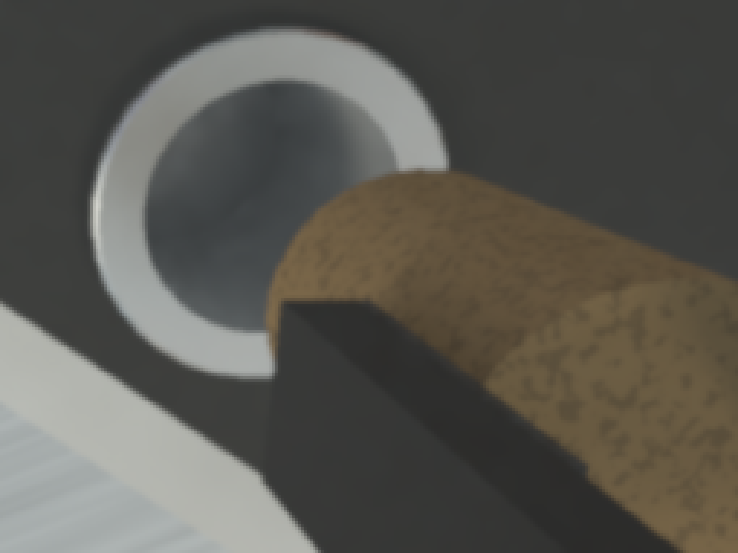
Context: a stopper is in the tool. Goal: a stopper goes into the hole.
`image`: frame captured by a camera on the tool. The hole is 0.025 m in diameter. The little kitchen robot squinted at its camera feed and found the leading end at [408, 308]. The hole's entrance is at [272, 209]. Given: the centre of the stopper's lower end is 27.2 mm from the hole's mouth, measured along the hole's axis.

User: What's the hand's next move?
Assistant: Move the stopper 3.4 mm left and 2.4 mm up in the image. Then guide it straight in.

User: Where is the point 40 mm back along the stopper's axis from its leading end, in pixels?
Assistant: [648, 484]

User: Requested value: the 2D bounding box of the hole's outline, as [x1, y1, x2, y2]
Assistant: [143, 80, 401, 333]

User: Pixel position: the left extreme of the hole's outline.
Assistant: [143, 209]

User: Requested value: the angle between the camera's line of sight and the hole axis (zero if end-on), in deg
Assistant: 21°

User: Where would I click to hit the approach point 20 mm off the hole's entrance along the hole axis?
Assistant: [342, 259]

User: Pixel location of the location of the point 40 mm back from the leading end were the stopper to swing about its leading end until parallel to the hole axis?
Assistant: [652, 483]

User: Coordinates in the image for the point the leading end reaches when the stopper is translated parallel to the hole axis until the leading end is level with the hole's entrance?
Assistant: [304, 233]

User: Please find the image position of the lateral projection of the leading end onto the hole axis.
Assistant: [371, 280]
